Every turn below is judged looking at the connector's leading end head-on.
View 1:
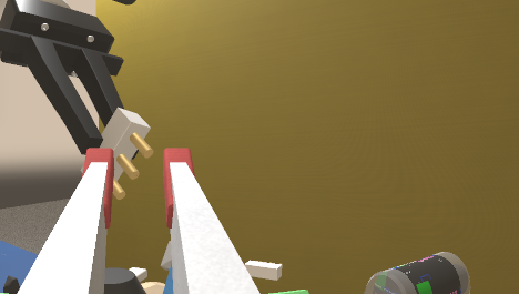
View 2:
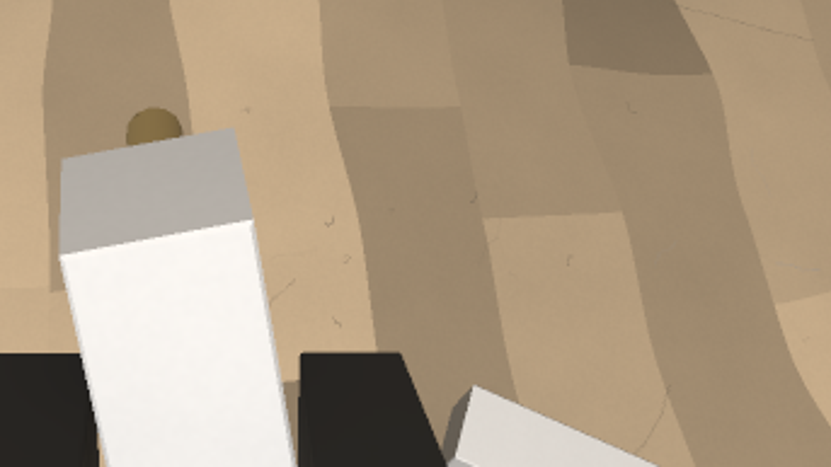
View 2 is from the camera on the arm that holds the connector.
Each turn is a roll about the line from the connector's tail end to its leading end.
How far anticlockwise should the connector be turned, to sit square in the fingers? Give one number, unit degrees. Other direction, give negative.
+9
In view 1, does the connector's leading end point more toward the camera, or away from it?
Toward
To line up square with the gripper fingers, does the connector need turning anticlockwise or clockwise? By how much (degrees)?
Anticlockwise, 9°
